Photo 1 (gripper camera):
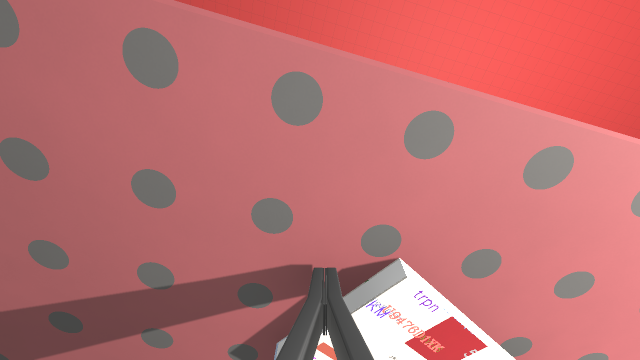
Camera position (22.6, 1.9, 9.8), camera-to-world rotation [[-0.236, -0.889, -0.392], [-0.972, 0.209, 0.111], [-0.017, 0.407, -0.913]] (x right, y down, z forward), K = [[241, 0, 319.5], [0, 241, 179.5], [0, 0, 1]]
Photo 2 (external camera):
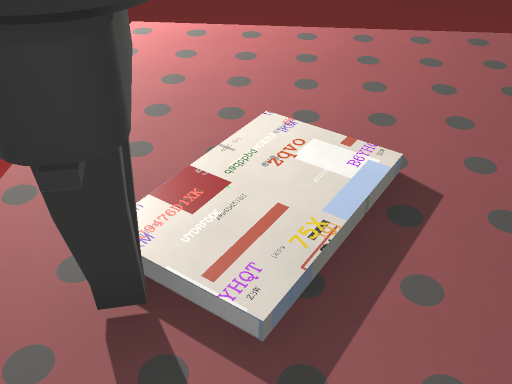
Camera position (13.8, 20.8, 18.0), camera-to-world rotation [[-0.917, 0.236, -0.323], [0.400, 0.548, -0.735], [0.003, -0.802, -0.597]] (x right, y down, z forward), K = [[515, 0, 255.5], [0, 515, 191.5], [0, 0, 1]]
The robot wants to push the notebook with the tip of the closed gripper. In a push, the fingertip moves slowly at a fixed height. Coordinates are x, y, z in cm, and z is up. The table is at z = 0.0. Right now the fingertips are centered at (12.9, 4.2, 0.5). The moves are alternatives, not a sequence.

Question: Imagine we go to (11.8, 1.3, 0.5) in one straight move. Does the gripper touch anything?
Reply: Yes.

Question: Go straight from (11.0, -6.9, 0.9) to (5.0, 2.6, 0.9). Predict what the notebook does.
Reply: It slides, and turns counterclockwise by about 30° (seen from above).

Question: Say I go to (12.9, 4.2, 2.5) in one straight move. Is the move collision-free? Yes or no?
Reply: Yes

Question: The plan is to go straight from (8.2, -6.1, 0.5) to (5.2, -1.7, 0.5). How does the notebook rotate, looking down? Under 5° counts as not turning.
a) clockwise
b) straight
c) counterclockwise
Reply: b

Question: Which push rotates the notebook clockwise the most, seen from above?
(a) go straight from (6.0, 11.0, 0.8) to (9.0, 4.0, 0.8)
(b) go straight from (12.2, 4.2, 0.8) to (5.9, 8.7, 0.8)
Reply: (a)

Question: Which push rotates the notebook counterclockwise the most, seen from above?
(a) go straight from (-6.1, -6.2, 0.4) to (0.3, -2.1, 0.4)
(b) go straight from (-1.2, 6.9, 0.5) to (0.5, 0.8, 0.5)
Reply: (b)

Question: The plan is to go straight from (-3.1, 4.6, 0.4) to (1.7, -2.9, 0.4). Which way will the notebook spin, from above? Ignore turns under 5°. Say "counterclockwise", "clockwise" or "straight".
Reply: counterclockwise

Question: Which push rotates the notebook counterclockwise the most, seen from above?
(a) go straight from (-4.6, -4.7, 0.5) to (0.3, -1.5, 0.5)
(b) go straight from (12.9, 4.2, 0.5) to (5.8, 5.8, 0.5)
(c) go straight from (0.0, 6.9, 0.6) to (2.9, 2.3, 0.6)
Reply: (b)

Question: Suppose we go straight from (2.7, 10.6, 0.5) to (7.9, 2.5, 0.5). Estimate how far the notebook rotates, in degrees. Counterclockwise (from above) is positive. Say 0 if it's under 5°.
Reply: -29

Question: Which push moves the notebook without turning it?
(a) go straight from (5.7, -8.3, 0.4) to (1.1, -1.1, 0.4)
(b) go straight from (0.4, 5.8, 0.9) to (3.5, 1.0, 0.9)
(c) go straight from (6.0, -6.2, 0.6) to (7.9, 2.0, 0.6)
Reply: (b)
